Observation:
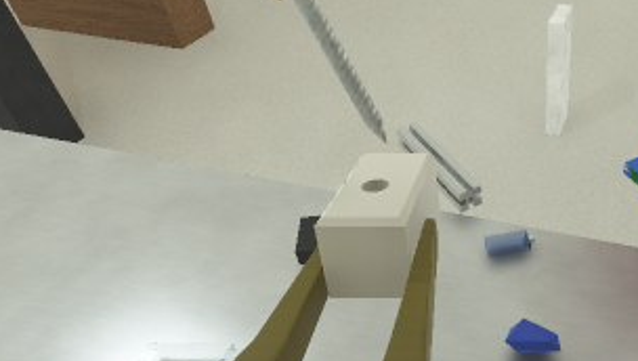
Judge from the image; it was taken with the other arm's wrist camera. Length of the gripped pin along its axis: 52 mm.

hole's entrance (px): (375, 185)
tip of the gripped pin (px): (385, 142)
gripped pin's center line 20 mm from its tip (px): (338, 57)
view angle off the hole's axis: 64 degrees
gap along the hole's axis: 10.0 mm
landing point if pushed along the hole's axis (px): (391, 184)
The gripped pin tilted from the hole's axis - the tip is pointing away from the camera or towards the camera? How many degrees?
1 degree away
